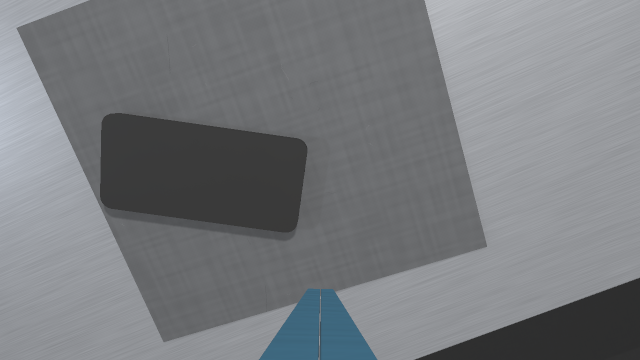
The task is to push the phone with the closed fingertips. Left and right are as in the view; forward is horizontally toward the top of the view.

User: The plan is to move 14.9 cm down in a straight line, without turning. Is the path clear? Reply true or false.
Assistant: true
